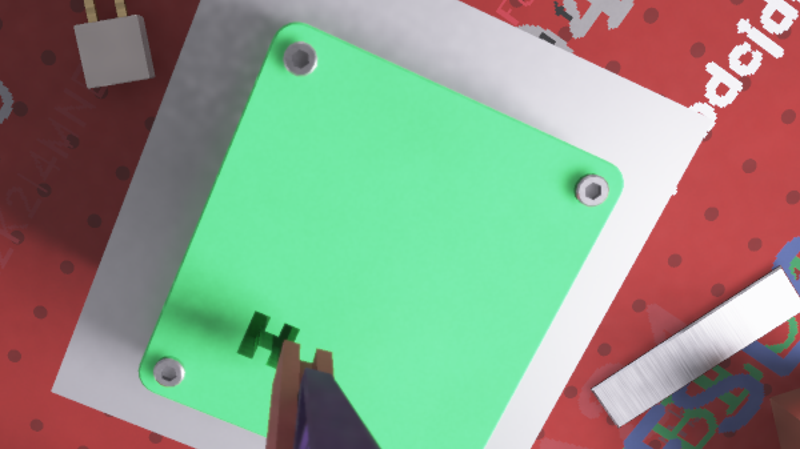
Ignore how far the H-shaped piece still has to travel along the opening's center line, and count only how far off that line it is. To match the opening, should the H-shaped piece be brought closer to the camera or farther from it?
Closer
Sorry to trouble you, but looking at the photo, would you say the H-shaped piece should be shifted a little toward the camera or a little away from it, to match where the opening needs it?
toward
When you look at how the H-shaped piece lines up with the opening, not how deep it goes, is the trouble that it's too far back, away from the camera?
Yes
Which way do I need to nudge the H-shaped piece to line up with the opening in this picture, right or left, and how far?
Left, 6.2 mm
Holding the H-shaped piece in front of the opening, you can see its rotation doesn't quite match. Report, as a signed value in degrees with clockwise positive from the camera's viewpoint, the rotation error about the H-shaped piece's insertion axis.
-9 degrees
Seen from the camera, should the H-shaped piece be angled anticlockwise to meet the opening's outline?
No
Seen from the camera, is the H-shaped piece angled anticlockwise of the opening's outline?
Yes
